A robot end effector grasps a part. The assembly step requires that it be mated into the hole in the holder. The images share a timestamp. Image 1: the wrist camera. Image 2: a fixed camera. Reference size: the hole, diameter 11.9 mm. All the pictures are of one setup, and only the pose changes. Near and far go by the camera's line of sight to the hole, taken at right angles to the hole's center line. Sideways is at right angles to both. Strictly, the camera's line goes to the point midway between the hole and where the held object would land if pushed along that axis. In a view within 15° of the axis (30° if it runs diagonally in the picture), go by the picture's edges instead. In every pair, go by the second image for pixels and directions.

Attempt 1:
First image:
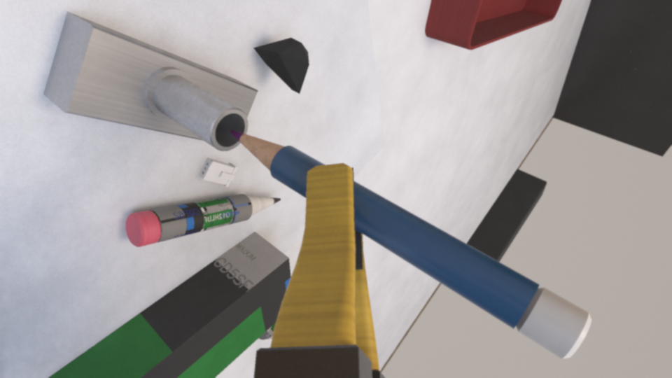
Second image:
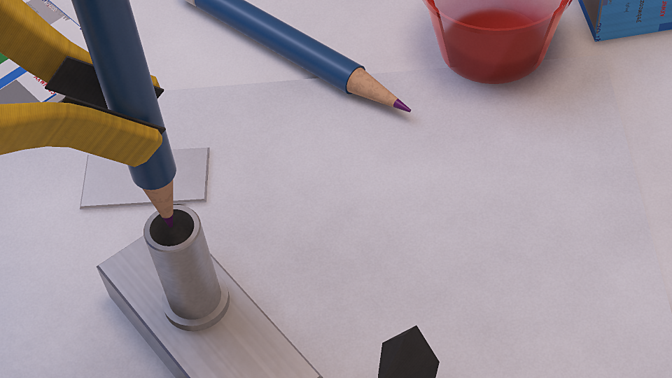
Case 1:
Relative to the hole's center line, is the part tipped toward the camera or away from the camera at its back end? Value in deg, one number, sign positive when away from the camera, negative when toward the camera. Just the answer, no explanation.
-2

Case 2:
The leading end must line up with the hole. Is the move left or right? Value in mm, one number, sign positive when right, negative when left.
+0.1

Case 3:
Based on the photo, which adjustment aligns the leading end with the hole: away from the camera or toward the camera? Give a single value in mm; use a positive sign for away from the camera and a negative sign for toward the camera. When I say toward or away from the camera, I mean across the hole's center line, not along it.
-0.1
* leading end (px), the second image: (170, 225)
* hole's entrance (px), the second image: (171, 227)
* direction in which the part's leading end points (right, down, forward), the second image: [0.05, 0.58, 0.81]
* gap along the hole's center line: 0.8 mm

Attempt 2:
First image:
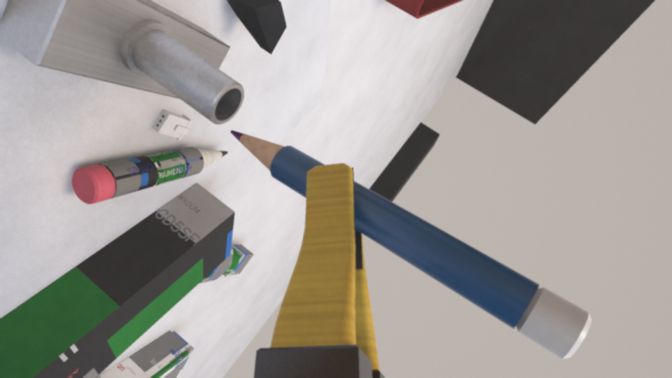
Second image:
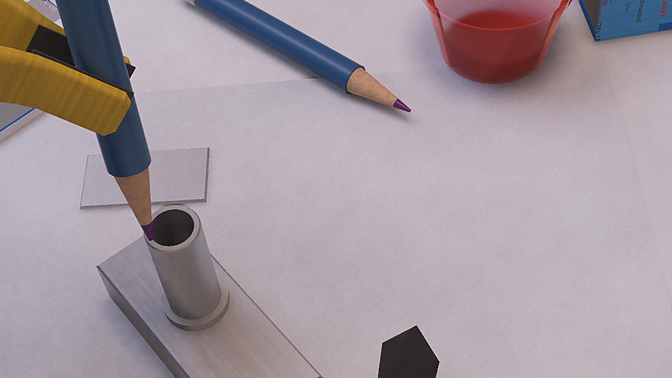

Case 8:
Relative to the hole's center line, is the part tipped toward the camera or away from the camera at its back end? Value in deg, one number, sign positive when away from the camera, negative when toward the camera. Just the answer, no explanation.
+16

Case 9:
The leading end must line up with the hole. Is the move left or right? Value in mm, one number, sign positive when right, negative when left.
+6.2

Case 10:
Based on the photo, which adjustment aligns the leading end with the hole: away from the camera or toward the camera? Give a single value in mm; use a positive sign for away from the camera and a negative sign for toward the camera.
+4.5
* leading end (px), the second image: (150, 239)
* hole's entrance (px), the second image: (171, 227)
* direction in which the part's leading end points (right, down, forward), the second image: [0.12, 0.79, 0.60]
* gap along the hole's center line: 4.2 mm
